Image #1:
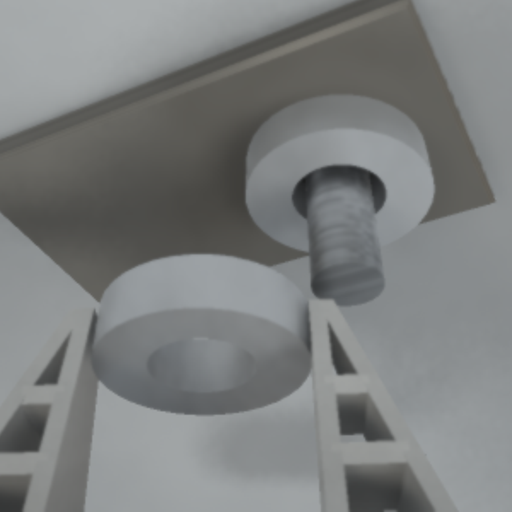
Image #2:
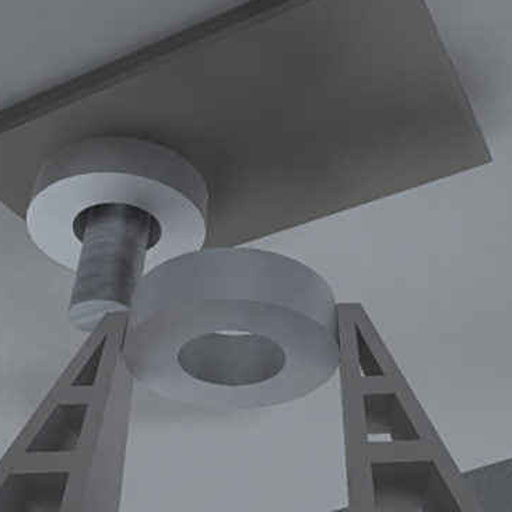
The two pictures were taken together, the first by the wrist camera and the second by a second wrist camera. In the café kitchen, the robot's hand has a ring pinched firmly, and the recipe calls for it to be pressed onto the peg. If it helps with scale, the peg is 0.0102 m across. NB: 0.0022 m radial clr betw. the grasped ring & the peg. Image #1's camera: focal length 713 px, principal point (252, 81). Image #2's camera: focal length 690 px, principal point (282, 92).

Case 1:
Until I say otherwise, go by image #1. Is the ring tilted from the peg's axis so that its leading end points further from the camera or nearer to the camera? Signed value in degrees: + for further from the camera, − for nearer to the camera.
-2

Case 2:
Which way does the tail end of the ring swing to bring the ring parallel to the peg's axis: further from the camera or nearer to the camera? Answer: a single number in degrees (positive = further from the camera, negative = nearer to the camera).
-2

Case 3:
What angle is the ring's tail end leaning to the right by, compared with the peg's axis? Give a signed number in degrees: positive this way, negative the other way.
1

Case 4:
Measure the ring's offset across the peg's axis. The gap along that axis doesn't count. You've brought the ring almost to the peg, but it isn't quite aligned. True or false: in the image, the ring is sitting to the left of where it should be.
True

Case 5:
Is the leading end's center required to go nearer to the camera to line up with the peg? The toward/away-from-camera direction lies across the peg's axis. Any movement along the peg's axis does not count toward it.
yes

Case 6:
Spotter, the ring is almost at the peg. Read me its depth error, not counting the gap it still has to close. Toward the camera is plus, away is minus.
-4 mm
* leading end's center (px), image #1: (204, 313)
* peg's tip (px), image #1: (347, 285)
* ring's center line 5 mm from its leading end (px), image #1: (203, 347)
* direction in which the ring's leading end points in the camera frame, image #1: [-0.01, -0.66, 0.75]
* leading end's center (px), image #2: (234, 308)
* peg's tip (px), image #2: (102, 318)
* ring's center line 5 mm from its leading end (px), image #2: (232, 340)
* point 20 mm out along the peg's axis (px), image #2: (77, 462)
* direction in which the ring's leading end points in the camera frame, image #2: [-0.01, -0.65, 0.76]
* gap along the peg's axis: 2 mm
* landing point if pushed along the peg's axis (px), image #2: (234, 297)
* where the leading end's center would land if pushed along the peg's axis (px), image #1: (205, 302)
